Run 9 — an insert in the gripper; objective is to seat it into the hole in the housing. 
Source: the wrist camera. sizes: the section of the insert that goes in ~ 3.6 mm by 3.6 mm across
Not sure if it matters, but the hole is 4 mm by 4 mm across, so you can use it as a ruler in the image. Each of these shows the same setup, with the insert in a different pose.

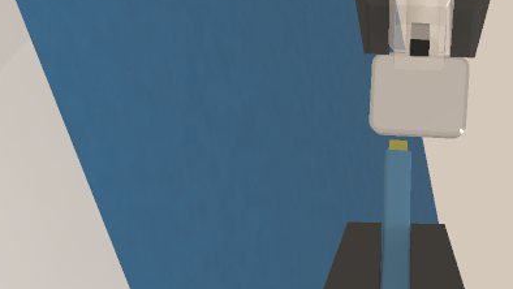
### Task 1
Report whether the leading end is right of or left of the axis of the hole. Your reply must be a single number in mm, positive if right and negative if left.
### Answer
-3.3
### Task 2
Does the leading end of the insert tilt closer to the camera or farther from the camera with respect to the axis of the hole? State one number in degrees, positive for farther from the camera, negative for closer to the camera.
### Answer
+5
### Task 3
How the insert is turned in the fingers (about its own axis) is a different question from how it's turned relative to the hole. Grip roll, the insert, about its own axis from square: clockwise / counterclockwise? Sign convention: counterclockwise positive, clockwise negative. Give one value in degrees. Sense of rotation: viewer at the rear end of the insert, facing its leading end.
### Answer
-3
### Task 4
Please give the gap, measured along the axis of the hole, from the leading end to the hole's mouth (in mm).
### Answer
24.1 mm

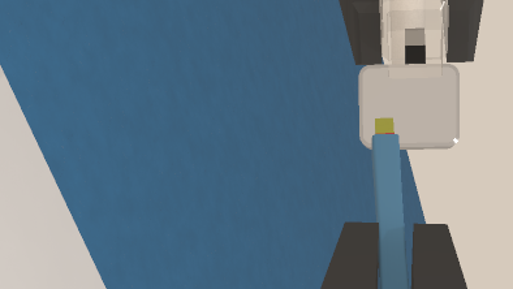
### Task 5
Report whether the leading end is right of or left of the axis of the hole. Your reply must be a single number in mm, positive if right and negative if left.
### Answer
-6.5
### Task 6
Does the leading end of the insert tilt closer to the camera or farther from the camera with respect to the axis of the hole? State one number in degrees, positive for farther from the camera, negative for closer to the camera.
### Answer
-7
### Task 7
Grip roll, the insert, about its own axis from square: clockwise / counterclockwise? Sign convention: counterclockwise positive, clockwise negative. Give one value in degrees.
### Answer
0
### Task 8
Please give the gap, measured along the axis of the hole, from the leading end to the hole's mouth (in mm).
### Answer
12.0 mm

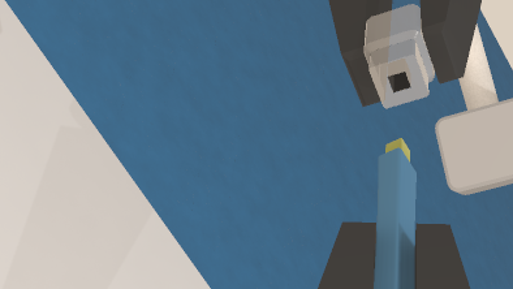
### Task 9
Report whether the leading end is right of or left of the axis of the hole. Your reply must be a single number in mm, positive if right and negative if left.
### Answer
0.0
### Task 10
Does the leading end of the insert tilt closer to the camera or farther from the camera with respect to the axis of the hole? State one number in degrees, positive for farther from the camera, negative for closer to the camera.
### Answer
-1
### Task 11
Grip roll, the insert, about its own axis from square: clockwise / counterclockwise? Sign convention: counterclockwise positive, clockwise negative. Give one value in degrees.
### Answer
+29
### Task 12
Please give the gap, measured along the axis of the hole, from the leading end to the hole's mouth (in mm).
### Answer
26.7 mm

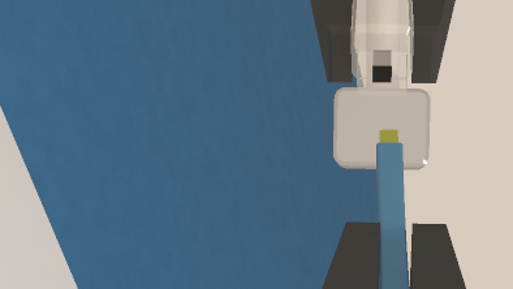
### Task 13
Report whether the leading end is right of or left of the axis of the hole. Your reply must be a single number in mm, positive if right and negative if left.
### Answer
+1.4
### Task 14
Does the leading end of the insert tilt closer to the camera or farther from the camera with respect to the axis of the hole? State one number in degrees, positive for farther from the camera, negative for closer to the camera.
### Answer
-3
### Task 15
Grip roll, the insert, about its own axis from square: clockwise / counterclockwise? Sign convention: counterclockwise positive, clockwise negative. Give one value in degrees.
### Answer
0
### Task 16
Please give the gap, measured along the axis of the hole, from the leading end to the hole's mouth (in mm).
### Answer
23.1 mm

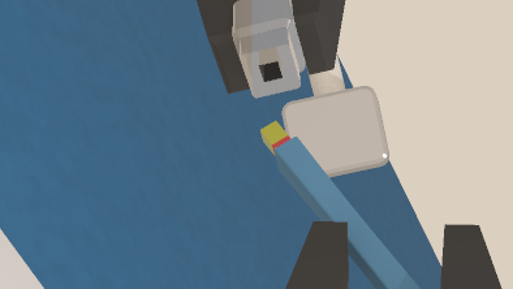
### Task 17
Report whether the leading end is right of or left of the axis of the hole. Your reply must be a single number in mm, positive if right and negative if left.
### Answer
-0.9
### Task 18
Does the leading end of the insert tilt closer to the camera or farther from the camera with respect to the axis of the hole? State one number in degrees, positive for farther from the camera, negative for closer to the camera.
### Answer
-17
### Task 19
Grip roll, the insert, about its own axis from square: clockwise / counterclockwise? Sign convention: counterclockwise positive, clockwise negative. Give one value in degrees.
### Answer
+3
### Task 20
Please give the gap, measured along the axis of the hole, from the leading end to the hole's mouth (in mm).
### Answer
29.3 mm

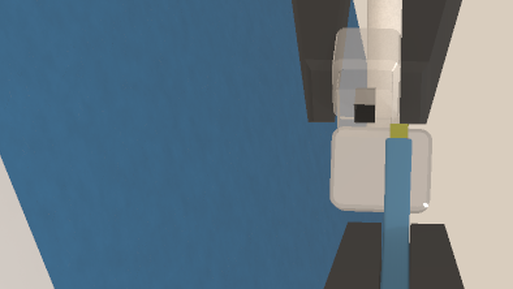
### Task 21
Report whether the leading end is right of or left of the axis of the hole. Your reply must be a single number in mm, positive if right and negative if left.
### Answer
+7.0
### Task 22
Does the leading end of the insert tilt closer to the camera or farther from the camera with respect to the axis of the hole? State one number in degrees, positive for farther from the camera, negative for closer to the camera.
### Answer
-8
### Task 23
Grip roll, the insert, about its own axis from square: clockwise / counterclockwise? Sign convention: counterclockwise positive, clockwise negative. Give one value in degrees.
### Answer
0
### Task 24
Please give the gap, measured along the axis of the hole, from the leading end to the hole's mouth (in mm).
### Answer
2.3 mm

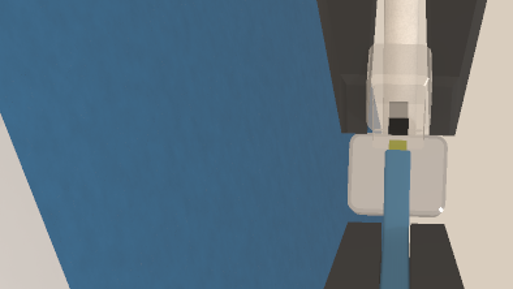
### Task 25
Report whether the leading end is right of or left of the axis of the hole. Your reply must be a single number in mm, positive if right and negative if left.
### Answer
0.0
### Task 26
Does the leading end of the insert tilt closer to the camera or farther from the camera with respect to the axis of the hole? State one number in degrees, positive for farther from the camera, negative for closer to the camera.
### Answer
0
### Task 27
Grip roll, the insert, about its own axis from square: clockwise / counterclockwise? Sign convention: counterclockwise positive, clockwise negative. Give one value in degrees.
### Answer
0
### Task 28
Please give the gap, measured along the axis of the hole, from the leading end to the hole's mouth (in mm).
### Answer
7.7 mm

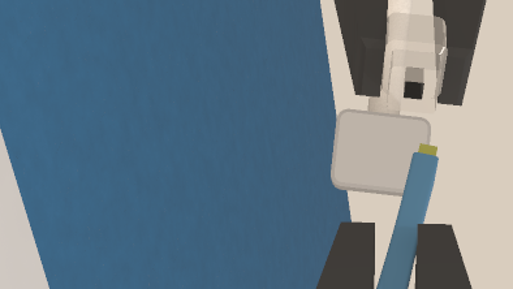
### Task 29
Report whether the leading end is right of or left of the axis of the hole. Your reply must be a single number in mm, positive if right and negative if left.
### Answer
+2.8
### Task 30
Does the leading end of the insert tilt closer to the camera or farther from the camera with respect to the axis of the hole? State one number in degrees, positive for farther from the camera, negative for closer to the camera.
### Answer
+2
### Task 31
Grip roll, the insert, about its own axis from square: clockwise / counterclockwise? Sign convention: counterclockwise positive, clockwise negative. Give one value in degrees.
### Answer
-6
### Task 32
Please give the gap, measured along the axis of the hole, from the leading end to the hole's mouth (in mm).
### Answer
23.3 mm
